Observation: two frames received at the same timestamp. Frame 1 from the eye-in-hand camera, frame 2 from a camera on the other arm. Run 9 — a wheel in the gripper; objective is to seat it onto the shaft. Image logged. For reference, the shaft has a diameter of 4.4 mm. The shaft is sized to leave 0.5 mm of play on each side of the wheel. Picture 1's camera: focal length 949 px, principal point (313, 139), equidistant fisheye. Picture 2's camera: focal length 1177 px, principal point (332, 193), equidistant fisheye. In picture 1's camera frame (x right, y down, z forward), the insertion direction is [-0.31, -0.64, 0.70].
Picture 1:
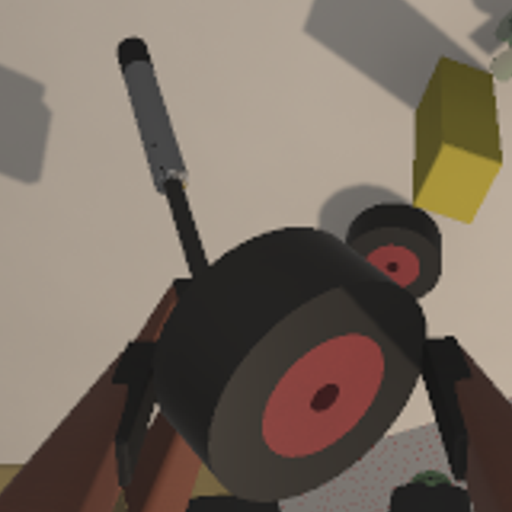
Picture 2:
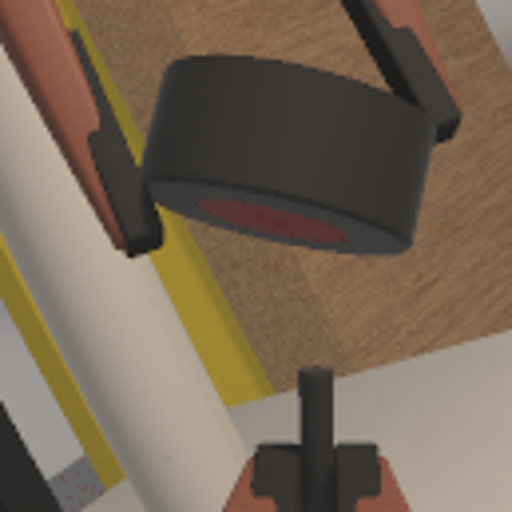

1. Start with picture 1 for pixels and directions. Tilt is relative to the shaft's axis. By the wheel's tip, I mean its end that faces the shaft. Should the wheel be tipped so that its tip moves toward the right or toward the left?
Its tip should move toward the right.
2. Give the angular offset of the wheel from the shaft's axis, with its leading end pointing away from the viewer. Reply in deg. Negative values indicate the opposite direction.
9
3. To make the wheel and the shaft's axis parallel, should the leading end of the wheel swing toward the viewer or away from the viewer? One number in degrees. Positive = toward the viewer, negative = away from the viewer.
9
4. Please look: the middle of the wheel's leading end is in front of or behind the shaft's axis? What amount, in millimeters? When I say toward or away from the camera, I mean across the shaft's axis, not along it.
in front, 25.2 mm
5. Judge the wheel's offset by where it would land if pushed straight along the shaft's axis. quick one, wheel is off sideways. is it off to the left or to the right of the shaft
to the right
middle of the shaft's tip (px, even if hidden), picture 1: (227, 354)
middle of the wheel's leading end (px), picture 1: (260, 335)
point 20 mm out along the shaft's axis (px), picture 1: (256, 438)
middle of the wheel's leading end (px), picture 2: (272, 221)
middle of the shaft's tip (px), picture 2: (315, 370)
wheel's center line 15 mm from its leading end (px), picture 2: (294, 124)
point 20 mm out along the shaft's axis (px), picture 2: (314, 214)
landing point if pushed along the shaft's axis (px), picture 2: (273, 328)
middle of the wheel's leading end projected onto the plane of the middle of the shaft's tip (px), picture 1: (235, 266)
